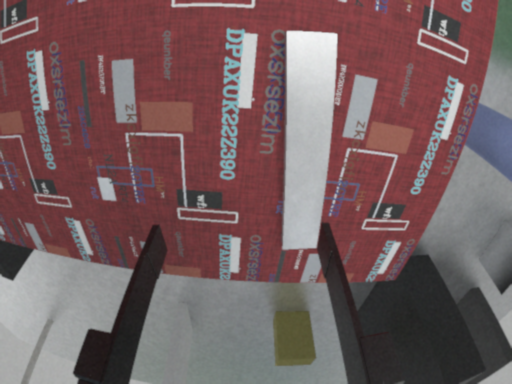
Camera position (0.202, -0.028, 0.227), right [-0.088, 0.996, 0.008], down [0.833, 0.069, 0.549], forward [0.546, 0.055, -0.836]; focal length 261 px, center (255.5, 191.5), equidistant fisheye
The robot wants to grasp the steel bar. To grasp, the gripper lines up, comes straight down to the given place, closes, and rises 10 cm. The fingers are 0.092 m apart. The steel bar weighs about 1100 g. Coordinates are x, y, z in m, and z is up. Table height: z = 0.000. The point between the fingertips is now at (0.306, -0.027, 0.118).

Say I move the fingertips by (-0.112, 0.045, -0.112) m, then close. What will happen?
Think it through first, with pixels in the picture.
Open fingertips: (254, 36) and (363, 43)
Their height above the table: 0.007 m
Way in: clear.
The fingers overlap it by 0.009 m from their tips.
Width at the pads: 0.040 m
Once gripped, the pads press on it head-on.
Weight: about 1100 g
Center of mass: (306, 157), 0.108 m horizontally from the middle of where it's gripped
That's more twist than the pads can resist.
Answer: It swings in the fingers, since they grip too far from its center of mass.
